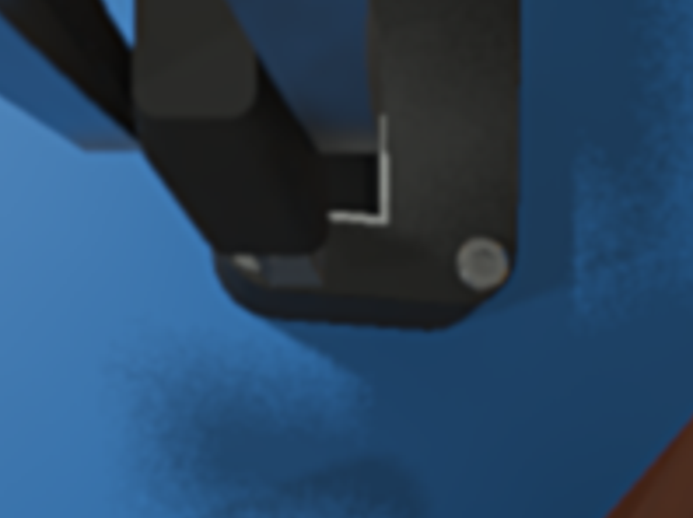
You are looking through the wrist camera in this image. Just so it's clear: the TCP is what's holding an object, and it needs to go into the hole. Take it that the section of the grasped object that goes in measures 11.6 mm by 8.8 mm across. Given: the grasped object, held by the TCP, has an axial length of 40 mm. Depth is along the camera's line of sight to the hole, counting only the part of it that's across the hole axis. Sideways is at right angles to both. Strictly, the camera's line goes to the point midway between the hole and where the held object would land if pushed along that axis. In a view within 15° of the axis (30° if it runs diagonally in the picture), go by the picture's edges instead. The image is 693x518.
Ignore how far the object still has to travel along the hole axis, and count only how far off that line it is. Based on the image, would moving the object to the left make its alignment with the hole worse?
Yes
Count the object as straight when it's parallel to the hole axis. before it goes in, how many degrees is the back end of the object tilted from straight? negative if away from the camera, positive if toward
-3°
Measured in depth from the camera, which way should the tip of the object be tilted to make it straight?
Away from the camera
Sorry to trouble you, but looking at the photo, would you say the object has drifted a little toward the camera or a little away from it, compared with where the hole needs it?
toward
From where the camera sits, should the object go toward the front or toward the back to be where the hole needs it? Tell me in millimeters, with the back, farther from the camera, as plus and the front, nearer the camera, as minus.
+14.0 mm
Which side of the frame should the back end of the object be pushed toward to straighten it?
Right
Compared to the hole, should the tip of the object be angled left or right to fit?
Left.
